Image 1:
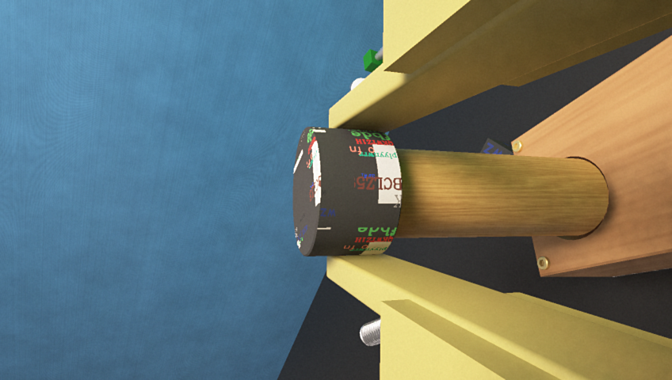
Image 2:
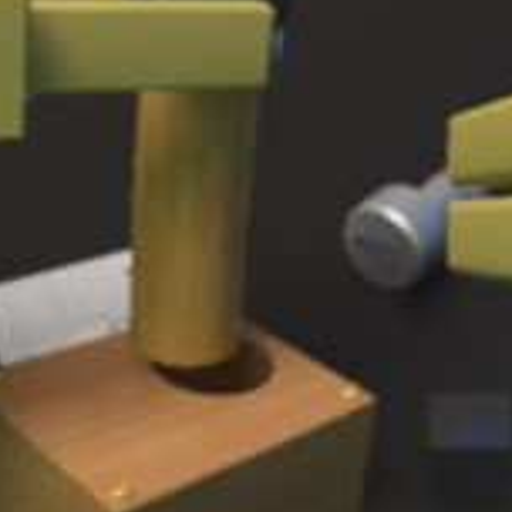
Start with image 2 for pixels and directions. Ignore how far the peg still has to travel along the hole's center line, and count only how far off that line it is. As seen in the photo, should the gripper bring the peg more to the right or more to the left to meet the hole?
It should bring it more to the right.
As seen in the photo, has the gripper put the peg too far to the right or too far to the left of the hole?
It has put it too far to the left.
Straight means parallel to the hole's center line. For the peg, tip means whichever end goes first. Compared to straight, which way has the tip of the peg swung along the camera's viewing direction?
Toward the camera
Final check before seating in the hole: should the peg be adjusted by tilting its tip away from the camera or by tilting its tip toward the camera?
It should be adjusted by tilting its tip 2° away from the camera.
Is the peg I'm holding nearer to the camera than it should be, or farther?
It's nearer than it should be.
